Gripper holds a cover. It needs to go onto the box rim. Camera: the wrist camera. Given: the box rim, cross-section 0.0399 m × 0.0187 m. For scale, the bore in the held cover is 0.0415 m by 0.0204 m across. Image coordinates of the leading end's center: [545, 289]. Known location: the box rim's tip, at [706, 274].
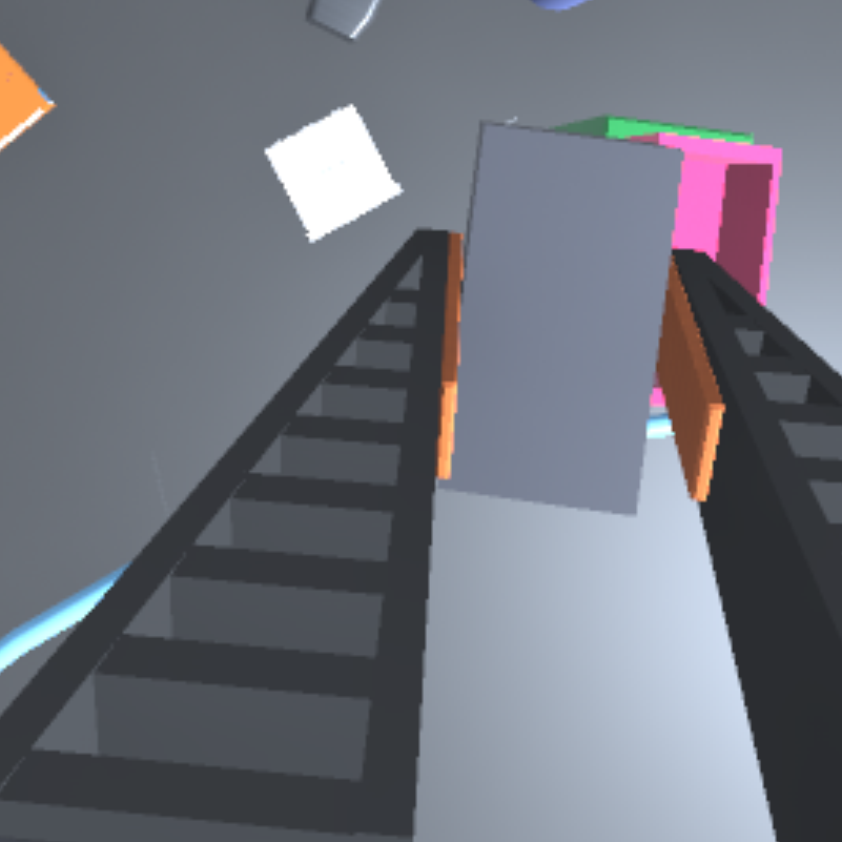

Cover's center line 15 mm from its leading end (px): [555, 310]
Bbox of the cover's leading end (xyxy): [439, 120, 652, 458]
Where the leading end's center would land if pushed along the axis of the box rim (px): [542, 287]
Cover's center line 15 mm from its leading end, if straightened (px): [565, 301]

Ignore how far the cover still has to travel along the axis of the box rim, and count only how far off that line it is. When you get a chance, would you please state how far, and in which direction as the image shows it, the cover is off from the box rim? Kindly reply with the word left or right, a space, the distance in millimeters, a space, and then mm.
left 24.5 mm

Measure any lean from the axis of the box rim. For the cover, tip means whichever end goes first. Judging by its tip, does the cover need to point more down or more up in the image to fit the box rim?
down

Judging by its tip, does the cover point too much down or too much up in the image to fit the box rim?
up

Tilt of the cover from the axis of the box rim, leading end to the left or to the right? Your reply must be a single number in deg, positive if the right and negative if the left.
5

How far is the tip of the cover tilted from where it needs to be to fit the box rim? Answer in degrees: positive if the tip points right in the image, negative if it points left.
+5°

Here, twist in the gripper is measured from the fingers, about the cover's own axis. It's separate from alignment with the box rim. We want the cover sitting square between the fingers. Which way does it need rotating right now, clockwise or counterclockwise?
It needs rotating counterclockwise, by 3°.

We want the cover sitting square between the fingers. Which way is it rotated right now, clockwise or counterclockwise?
Right now it's rotated clockwise, by 3°.

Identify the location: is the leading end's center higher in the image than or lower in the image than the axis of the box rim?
Lower

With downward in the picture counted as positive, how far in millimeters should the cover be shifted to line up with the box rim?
-1.8 mm
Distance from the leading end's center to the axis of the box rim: 24.6 mm
